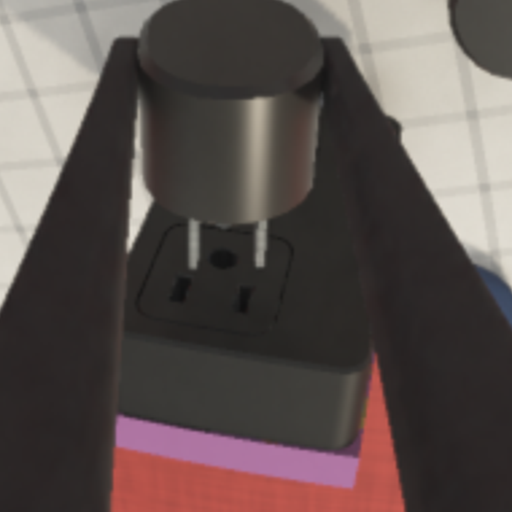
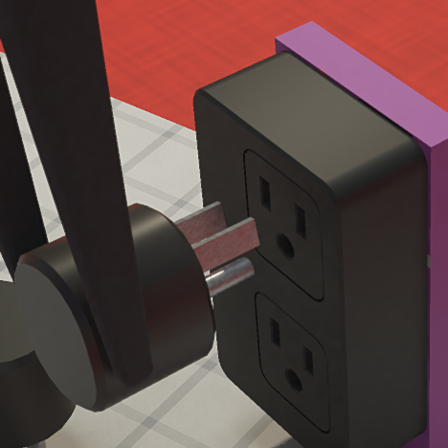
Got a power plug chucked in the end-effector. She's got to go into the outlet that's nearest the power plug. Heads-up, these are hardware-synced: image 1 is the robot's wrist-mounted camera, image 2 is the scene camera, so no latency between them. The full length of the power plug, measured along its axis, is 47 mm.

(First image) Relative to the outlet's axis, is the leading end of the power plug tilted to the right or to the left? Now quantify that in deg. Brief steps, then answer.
Leading end at (225, 240)
30 mm back along its center line: (228, 117)
If it were straight, that would be at (228, 115)
The difference has a component of 0.4 px to the left
At about 5.52 px/mm, that's 0.4 / 5.52 = 0.1 mm
Its tail end leans asin(0.1 / 30) = 0° that way
Answer: 0°

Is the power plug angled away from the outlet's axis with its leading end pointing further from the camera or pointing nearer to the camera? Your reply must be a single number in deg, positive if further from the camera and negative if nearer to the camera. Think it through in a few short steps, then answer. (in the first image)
Leading end at (225, 240)
30 mm back along its center line: (228, 117)
If it were straight, that would be at (228, 115)
The difference has a component of 1.8 px nearer to the camera
At about 3.06 px/mm, that's 1.8 / 3.06 = 0.6 mm
Its tail end leans asin(0.6 / 30) = 1° that way, so its leading end points further from the camera
Answer: 1

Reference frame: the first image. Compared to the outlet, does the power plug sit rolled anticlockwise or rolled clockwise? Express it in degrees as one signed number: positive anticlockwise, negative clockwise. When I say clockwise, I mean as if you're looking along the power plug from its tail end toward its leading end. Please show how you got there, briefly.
Across its leading end, its midline runs from (189, 240) to (260, 240)
Matched to the outlet, that would run from (190, 235) to (260, 246)
So it's rolled about 14° anticlockwise
Answer: 14
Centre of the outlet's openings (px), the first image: (217, 276)
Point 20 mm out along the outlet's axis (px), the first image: (219, 200)
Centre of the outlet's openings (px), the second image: (283, 225)
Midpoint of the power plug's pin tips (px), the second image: (244, 242)
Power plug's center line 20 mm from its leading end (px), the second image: (167, 280)
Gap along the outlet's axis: 9.7 mm
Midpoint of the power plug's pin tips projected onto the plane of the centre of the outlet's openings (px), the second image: (280, 224)
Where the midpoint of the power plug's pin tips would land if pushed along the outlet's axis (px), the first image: (223, 276)
